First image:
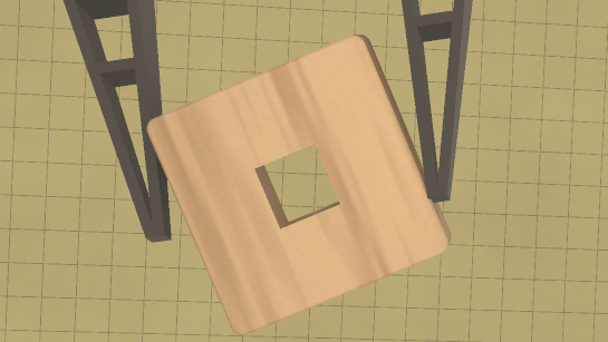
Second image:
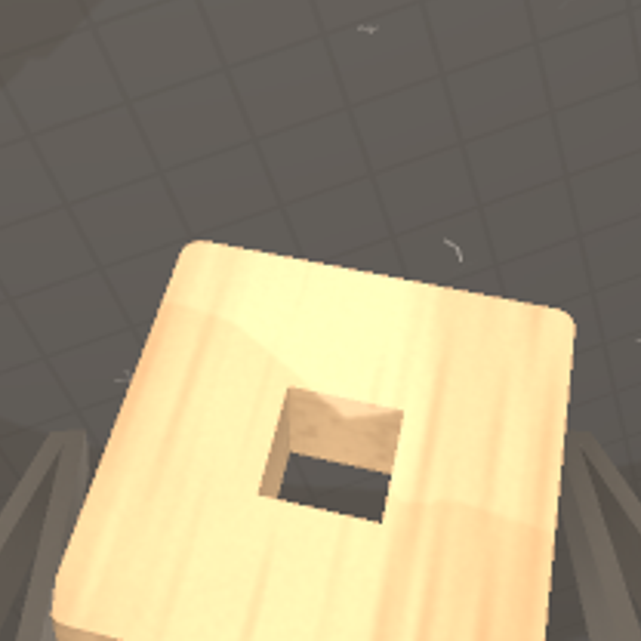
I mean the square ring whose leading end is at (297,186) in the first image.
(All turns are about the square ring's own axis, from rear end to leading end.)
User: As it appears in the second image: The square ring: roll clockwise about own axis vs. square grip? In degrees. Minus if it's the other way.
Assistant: 14

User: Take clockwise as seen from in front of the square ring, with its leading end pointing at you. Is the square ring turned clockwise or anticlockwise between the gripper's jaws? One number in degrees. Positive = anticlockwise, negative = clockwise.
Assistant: 14

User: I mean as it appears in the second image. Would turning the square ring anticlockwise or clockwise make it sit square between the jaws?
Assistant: anticlockwise
